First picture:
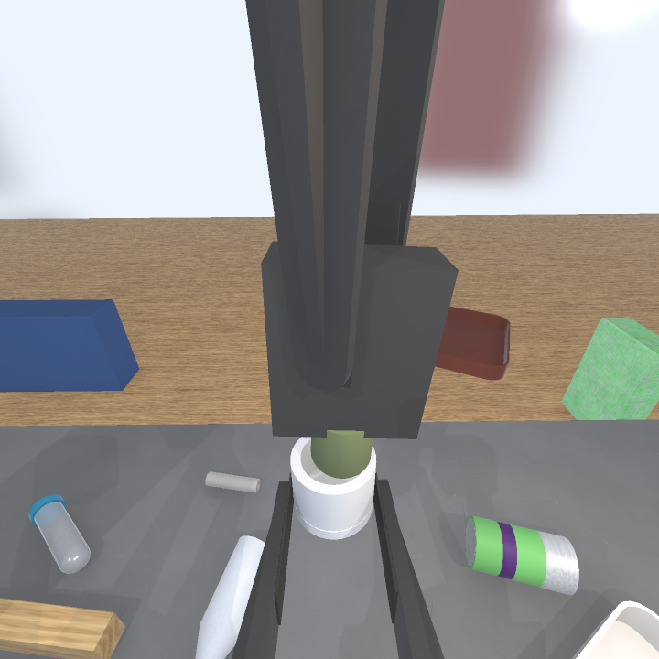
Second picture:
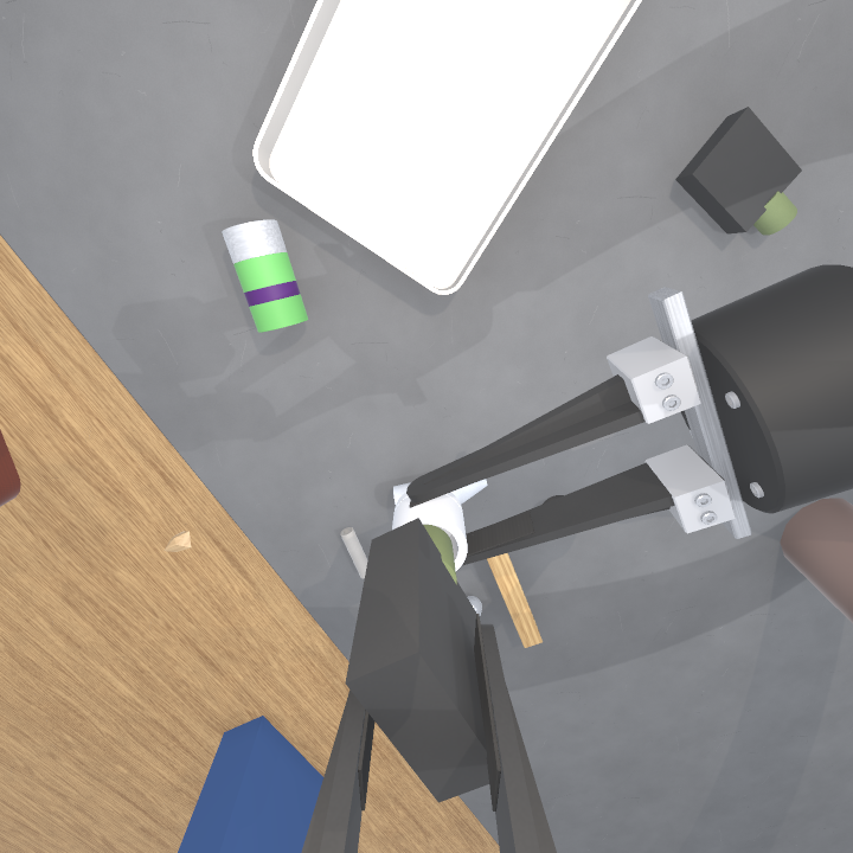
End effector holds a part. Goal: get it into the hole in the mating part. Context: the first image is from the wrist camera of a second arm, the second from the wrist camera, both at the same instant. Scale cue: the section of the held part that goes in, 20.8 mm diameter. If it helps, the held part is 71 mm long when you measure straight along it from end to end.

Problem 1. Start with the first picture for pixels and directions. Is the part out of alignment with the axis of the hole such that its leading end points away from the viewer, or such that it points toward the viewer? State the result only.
Away

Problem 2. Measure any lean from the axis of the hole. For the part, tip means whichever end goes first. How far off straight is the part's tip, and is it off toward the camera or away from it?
3°, away from the camera

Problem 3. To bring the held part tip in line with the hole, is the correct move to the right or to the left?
Left

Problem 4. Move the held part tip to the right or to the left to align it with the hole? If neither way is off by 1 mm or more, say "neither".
Left

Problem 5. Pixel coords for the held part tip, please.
[340, 453]

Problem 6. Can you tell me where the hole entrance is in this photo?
[333, 456]

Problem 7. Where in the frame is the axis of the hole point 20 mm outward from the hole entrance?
[333, 412]

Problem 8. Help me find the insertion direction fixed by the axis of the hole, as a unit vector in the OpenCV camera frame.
[0.01, 0.89, 0.47]

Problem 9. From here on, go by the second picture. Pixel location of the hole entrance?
[428, 549]

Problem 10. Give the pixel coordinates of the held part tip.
[425, 547]

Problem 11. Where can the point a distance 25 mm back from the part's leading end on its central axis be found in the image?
[426, 592]

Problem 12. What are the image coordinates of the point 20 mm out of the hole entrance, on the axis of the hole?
[428, 587]

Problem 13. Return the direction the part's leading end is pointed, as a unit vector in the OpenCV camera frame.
[-0.02, -0.32, 0.95]

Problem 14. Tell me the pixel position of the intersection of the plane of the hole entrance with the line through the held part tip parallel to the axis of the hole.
[425, 545]

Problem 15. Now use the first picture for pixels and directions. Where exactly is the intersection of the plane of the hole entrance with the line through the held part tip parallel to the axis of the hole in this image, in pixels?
[340, 455]
